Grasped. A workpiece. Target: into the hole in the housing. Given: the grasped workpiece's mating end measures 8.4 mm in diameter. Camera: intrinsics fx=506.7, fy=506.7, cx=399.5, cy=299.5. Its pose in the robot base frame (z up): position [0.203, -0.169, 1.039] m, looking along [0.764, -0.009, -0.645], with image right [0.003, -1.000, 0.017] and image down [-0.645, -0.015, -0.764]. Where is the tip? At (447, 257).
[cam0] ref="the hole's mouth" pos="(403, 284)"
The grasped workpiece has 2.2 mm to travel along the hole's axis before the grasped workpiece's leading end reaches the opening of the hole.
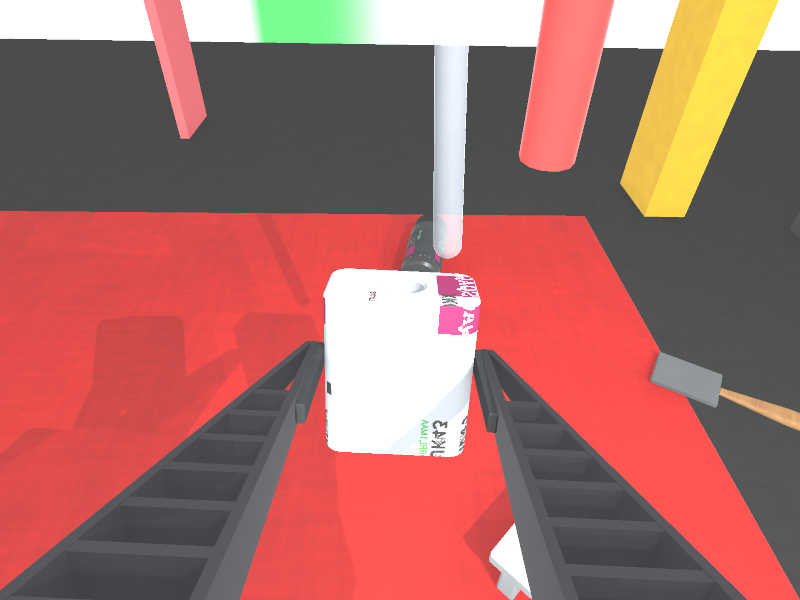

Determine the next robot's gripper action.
Swing the workpiece's tail end 3.6° right and 4.8° away from the camera, pivoting on its tip. Move the workpiece 0.012 m left and 0.018 m towards the camera. Then slide it straight in.

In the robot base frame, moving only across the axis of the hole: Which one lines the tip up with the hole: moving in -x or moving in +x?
-x

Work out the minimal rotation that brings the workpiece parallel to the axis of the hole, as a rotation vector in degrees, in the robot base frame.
[4, 5, -1]

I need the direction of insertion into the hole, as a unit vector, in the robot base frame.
[-0.28, 0.02, -0.96]

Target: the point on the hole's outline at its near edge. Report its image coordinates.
(402, 291)

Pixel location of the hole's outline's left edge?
(383, 282)

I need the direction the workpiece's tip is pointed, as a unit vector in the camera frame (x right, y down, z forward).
[0.03, 0.88, 0.47]

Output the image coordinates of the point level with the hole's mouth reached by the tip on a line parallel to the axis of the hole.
(446, 263)

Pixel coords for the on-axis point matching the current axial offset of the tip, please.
(404, 276)
